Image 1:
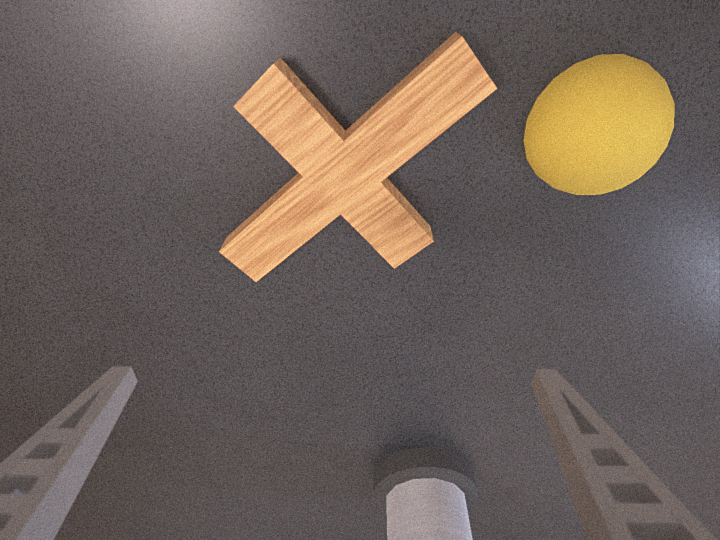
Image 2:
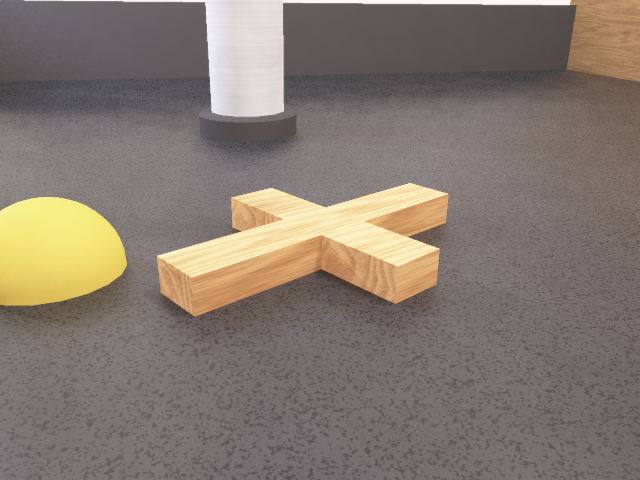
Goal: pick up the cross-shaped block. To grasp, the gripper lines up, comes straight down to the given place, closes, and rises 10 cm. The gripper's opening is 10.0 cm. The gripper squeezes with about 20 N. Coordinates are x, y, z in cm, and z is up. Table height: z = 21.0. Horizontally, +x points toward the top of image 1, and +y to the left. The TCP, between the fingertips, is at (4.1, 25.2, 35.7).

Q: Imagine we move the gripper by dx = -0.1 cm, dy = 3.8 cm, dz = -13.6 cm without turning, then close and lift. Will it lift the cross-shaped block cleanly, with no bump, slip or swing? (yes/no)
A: no

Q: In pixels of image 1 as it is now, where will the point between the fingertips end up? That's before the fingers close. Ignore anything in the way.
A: (277, 172)

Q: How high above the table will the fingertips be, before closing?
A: 1.1 cm

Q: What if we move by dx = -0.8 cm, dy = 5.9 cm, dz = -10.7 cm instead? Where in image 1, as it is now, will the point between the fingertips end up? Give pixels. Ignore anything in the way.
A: (222, 211)

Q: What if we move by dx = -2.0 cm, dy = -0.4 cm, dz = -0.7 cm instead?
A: (350, 407)
